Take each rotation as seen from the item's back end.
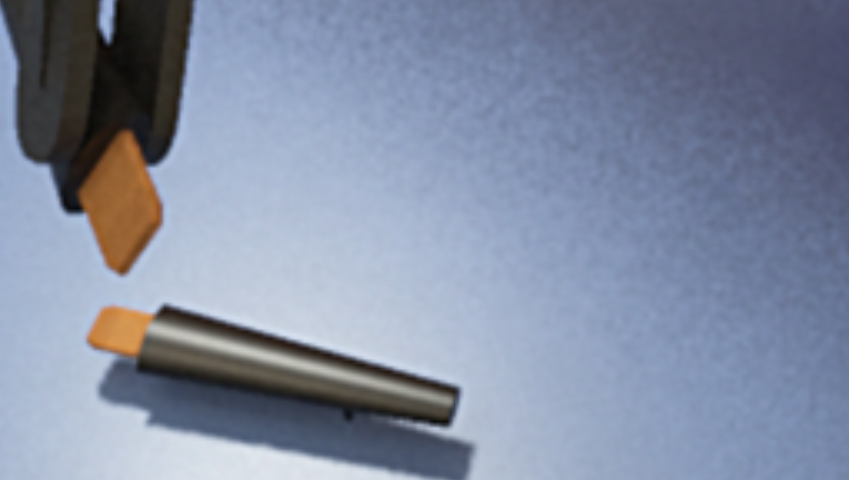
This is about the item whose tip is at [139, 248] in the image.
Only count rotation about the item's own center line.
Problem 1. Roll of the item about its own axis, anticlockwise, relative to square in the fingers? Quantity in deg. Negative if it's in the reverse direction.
13
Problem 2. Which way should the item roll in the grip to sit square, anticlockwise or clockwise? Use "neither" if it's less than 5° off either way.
clockwise
